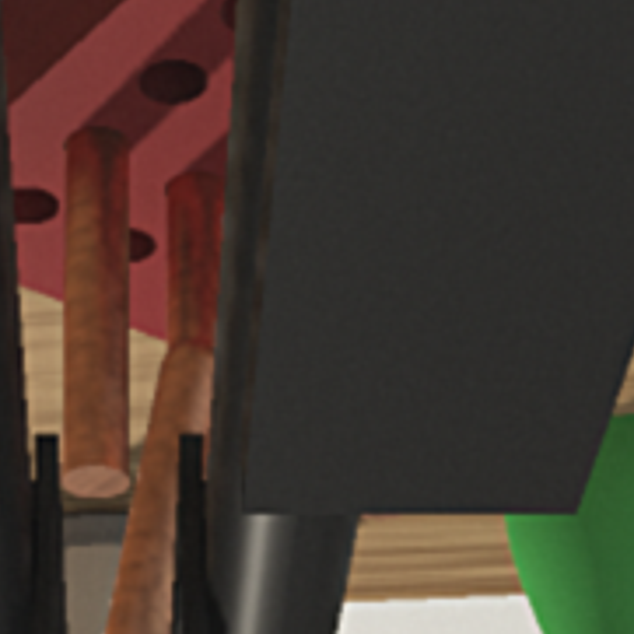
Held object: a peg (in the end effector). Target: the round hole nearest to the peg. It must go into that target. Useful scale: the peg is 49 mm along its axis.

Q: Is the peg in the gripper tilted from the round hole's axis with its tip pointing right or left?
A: right
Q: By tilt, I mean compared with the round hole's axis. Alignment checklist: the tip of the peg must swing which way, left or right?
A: left
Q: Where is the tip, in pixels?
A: (200, 343)
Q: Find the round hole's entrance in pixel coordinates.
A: (173, 82)
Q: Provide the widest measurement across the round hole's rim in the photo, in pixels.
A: 72
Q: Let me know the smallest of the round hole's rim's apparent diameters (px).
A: 45
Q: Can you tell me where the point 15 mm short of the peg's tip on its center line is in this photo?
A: (170, 492)
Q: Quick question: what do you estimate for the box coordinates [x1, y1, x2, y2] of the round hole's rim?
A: [137, 59, 209, 104]
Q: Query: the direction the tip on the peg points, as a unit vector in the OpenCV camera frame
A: [0.19, -0.94, 0.28]
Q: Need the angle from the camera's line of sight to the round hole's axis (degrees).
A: 53
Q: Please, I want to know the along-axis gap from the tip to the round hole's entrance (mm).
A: 28.5
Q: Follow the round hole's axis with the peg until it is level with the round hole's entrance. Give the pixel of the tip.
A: (197, 78)
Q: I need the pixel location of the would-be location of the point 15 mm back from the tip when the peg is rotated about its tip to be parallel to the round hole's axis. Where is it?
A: (202, 492)
